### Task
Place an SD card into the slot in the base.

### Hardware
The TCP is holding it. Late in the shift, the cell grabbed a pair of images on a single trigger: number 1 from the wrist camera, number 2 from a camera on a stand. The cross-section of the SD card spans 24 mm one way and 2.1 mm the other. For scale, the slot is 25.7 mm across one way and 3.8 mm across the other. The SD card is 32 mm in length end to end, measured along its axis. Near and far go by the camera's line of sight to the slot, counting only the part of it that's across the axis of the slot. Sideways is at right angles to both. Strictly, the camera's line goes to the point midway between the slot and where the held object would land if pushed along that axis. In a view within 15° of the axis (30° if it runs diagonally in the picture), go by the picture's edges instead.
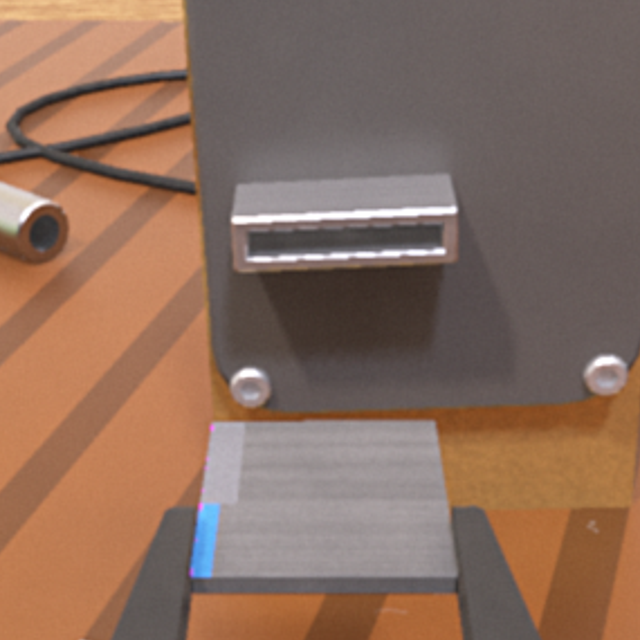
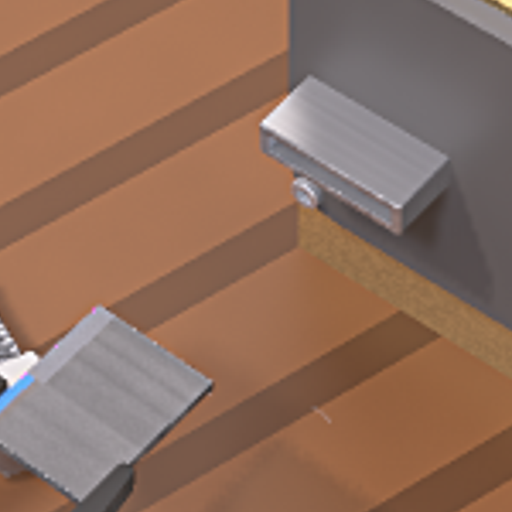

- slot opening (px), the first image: (344, 241)
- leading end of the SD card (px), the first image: (322, 429)
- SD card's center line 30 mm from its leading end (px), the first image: (323, 573)
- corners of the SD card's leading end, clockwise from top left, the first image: (212, 421), (434, 419), (434, 437), (213, 438)
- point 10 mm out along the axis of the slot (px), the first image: (345, 270)
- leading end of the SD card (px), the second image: (155, 346)
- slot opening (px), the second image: (328, 179)
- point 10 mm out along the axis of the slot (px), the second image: (291, 216)
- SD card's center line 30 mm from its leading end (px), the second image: (37, 459)
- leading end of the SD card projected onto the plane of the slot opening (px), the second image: (313, 190)
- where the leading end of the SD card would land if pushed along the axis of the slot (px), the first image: (322, 279)

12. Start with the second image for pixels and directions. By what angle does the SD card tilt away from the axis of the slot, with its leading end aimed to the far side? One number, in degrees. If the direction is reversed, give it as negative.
2

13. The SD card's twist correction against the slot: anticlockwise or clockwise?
The twist correction is anticlockwise.

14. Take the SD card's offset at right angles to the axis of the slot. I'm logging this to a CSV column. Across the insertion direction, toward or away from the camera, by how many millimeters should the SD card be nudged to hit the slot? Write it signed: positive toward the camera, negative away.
6.0

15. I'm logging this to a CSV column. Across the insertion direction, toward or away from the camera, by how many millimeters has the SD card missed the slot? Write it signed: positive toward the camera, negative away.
-6.0

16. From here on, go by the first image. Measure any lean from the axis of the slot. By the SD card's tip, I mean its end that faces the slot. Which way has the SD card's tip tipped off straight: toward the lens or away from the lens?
Away from the lens, by 2°.
